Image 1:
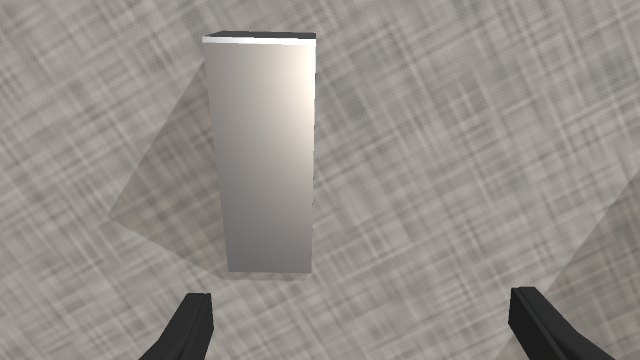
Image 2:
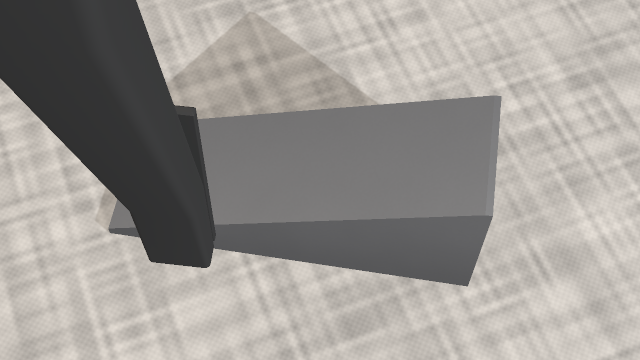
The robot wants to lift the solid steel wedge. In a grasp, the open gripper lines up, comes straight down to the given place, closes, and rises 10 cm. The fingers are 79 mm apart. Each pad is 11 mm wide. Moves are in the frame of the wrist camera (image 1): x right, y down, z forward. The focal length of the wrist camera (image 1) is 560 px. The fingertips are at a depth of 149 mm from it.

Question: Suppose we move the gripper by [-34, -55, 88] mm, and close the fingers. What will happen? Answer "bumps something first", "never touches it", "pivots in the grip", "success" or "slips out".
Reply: success

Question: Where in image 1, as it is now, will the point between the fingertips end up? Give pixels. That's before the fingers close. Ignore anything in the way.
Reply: [266, 129]

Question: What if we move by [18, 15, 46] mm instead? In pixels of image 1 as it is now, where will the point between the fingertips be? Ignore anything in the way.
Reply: [403, 319]
